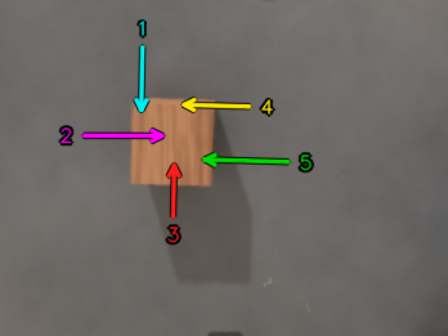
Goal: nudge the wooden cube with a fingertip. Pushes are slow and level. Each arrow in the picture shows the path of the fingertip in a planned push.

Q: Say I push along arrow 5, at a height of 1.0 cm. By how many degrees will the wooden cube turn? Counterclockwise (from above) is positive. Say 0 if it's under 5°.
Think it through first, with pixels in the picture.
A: The push goes from [288, 161] to [204, 159].
In the picture, it goes mostly left.
The center of mass is at [175, 139].
The push's line passes below the center of mass.
Pushing left, below the center of mass, turns it clockwise.
Answer: -16
